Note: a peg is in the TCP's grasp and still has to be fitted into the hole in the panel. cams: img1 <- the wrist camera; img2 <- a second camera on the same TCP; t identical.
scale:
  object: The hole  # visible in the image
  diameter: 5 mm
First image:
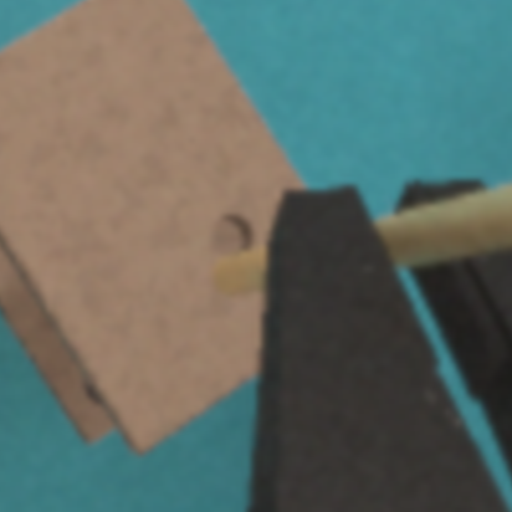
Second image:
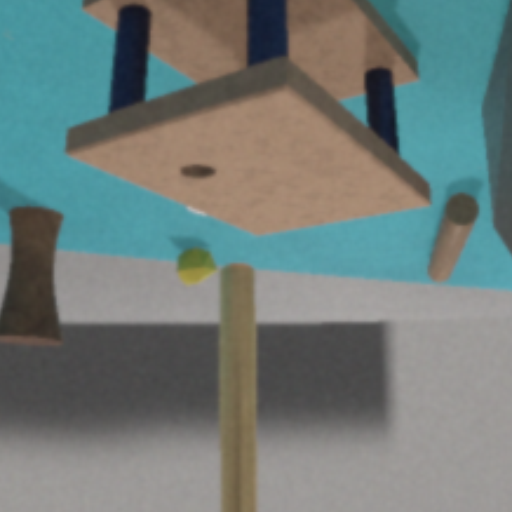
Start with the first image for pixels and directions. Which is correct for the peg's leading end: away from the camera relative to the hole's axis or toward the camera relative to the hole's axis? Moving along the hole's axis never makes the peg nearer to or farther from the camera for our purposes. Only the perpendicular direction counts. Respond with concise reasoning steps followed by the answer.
The first image: tip at (230, 275), hole at (233, 237)
The second image: tip at (237, 266), hole at (197, 171)
Let g be the gap along the axis, d the offset away from the first image's camera, and s the offset downward in the first image
s ≈ 4.0 mm
In the first image it looks -1.2 mm out along the axis: 0.34 g + 0.94 d - 0.03 s = -1.2
In the second image it looks 11.4 mm out along the axis: 0.94 g + 0.09 d - 0.34 s = 11.4
Solving: g = 14.2 mm, d = -6.3 mm
Answer: Toward

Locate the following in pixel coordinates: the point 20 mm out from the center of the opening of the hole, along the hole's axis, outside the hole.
(299, 221)

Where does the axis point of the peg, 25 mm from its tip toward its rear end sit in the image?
(324, 257)

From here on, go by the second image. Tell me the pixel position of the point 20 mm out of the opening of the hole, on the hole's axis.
(194, 317)

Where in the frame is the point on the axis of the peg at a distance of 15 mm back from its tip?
(237, 388)

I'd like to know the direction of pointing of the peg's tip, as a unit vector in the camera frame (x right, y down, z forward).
[-0.01, -0.96, 0.27]

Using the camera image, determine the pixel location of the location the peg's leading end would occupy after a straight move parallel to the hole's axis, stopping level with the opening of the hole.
(237, 157)

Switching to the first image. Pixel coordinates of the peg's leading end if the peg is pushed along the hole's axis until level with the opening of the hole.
(187, 282)
